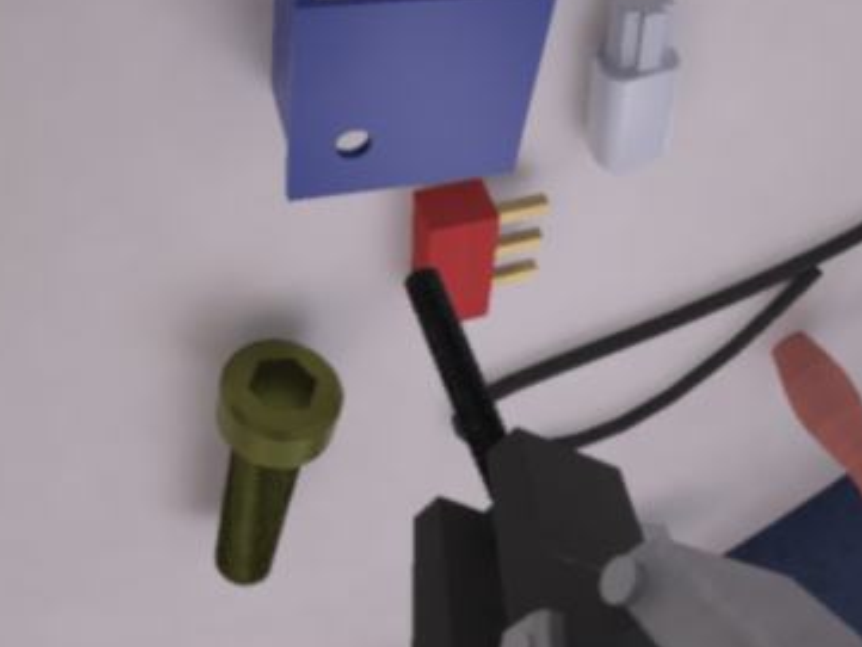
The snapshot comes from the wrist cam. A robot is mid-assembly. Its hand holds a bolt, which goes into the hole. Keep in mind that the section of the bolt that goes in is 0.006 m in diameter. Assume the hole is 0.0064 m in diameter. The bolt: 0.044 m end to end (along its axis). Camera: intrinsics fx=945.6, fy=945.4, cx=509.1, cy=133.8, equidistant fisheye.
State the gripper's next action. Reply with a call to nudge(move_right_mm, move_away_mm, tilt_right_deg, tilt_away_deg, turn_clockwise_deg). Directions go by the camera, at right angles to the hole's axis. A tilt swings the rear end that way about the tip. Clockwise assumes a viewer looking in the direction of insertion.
nudge(-2.5, -1.9, 0, 0, 0)
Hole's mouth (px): (353, 145)
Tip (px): (421, 278)
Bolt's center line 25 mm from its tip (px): (477, 414)
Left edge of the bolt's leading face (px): (403, 285)
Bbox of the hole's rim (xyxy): [335, 130, 371, 159]
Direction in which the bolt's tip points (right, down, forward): [-0.36, -0.65, 0.67]
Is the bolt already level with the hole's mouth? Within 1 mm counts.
No
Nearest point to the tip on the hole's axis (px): (403, 277)
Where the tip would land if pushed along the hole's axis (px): (370, 147)
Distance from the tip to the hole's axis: 3.1 mm
